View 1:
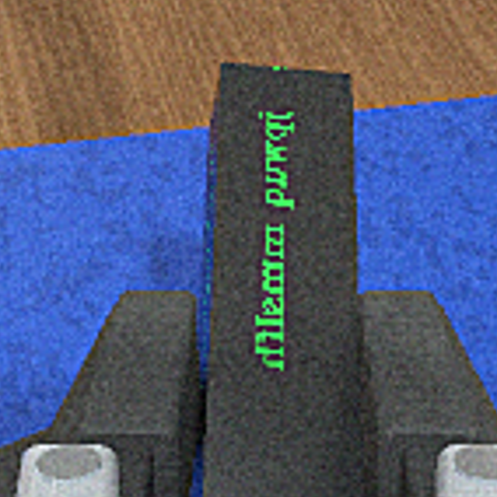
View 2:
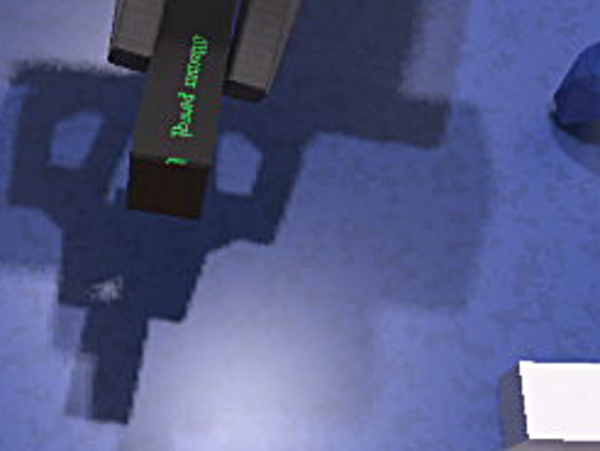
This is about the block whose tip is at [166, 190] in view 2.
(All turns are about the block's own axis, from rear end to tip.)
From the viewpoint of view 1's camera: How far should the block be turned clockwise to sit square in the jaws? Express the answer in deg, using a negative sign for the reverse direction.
-8
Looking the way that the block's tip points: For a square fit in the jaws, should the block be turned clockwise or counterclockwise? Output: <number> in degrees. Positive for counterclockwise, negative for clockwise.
8
